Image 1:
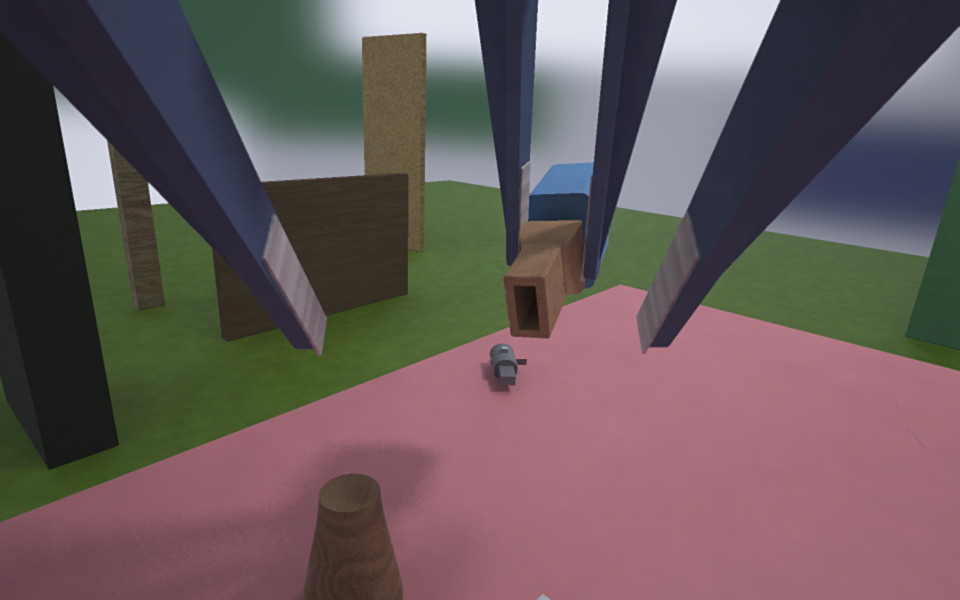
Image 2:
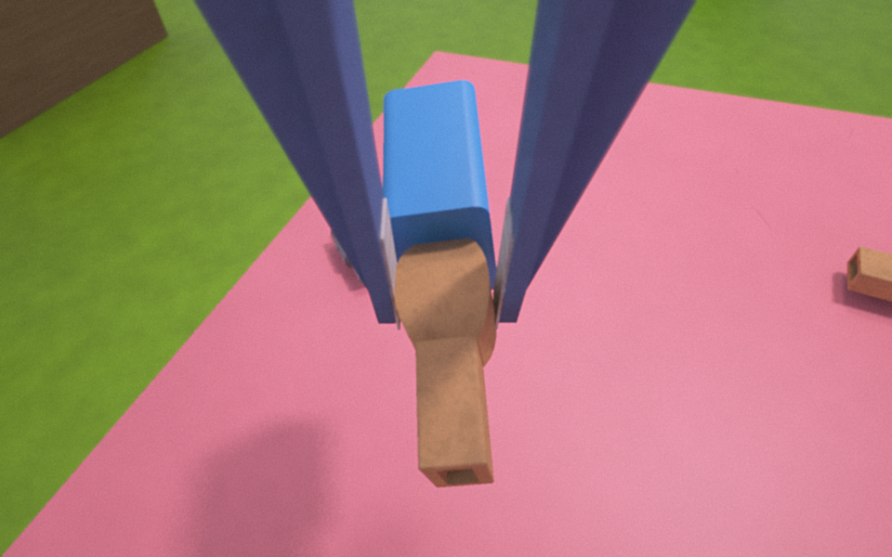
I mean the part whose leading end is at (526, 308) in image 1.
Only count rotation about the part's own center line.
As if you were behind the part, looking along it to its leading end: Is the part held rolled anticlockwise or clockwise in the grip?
Clockwise

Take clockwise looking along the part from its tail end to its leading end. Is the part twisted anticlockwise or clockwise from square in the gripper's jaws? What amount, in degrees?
Clockwise, 8°

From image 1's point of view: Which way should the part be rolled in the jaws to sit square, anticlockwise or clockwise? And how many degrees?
Clockwise, 8°

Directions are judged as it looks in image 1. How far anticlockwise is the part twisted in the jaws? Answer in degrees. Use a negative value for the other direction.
8
